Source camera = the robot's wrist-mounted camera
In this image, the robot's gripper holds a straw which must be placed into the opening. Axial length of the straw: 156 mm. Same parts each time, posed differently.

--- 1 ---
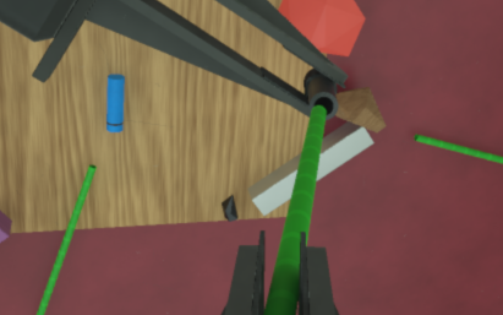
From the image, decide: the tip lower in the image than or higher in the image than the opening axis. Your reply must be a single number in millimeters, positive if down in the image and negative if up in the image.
0
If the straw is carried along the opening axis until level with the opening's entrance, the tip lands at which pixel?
(317, 105)
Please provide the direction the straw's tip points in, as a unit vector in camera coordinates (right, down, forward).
[0.10, -0.26, 0.96]

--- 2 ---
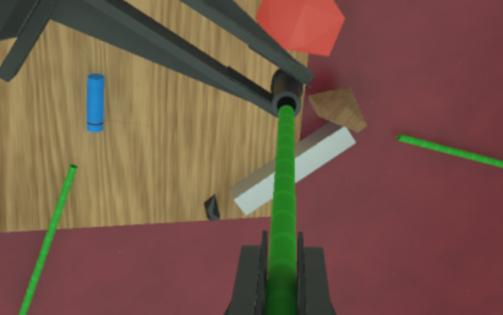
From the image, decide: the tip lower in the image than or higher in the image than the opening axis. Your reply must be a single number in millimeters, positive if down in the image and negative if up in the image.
0
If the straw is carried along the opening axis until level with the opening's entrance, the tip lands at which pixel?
(286, 105)
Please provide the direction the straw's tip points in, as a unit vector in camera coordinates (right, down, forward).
[0.01, -0.26, 0.97]

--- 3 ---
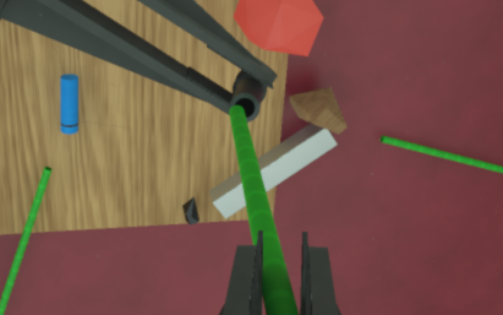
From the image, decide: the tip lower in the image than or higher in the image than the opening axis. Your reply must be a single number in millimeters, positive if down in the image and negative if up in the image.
2
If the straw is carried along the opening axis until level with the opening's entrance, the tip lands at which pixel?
(236, 112)
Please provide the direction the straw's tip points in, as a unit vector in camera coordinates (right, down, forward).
[-0.11, -0.26, 0.96]

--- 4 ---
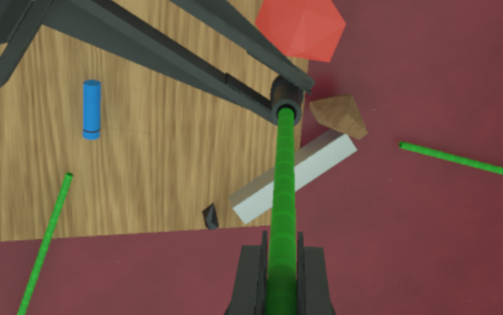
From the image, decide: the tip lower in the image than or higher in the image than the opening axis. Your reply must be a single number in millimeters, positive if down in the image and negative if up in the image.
0
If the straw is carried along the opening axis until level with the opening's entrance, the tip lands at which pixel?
(286, 114)
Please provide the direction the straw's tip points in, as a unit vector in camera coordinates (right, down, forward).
[0.01, -0.25, 0.97]

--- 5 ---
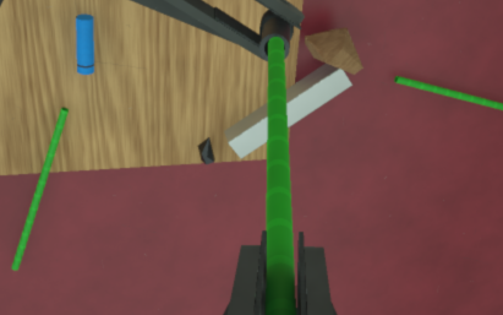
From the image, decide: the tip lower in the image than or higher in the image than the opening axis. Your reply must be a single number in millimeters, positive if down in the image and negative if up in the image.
-4
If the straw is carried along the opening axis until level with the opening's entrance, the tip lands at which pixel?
(276, 39)
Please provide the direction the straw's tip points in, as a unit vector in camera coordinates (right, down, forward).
[-0.01, -0.44, 0.90]

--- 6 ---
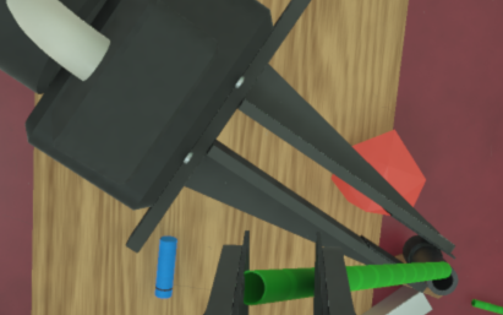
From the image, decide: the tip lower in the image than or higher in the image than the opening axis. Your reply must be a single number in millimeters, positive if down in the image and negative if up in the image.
-4
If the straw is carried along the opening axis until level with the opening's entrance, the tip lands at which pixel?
(442, 268)
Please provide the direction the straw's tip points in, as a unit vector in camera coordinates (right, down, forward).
[0.41, 0.16, 0.90]

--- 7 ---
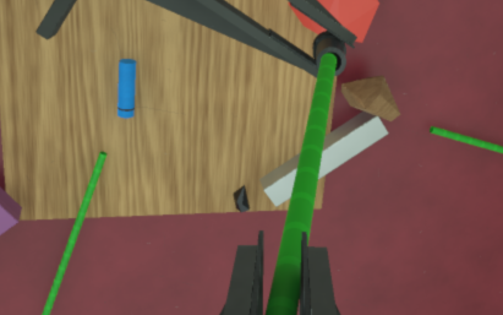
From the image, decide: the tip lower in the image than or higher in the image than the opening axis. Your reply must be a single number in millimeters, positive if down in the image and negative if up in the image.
-2
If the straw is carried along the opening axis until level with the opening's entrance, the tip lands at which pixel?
(328, 56)
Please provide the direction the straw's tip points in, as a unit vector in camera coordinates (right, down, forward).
[0.12, -0.40, 0.91]

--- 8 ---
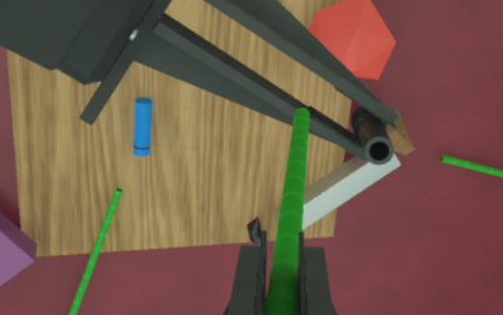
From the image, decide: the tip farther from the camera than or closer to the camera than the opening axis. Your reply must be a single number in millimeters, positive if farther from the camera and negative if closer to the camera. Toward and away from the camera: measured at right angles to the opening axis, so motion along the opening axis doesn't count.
-22
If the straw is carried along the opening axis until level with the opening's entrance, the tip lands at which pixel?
(302, 113)
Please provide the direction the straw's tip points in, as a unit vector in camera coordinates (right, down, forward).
[0.06, -0.25, 0.97]
